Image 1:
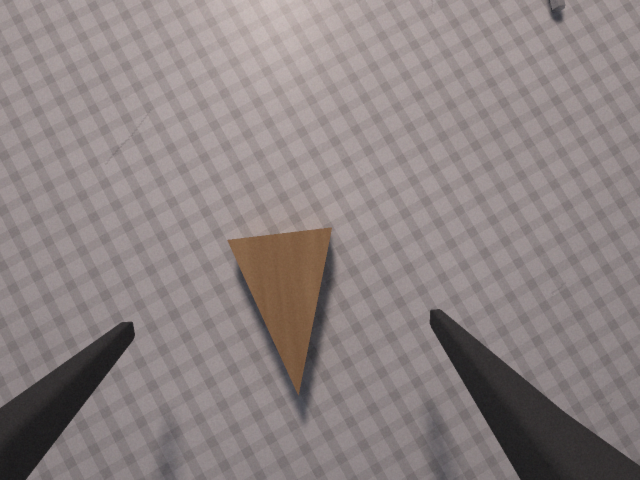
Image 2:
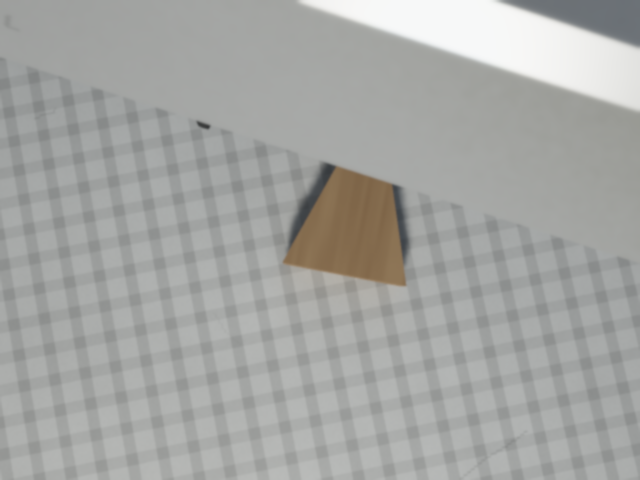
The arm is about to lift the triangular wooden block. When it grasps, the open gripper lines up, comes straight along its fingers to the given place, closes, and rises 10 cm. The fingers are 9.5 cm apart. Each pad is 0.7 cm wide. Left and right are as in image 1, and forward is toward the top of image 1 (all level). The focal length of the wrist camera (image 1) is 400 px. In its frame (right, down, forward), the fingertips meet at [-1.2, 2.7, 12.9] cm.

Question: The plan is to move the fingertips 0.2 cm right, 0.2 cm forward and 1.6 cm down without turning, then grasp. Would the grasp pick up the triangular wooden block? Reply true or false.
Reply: false

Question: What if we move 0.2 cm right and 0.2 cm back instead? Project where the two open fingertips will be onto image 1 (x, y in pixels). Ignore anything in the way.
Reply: [139, 335] and [435, 323]

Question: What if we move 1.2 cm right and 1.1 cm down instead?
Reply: [182, 324] and [453, 313]

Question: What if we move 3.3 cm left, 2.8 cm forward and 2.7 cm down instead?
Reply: [82, 246] and [325, 238]

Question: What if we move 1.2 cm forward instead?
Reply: [135, 291] and [428, 279]
